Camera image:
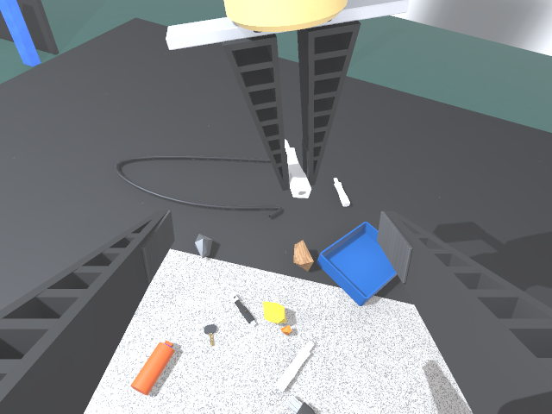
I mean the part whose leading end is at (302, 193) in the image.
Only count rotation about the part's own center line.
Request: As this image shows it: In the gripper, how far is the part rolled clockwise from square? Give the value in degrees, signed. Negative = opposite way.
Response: 18
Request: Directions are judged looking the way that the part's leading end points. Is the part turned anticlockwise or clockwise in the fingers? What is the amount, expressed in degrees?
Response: 18 degrees anticlockwise
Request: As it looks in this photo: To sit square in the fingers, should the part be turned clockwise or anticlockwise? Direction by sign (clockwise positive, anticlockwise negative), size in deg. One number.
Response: -18
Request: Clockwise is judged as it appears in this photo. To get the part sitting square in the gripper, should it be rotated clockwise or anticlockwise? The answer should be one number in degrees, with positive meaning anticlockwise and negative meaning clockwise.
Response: 18
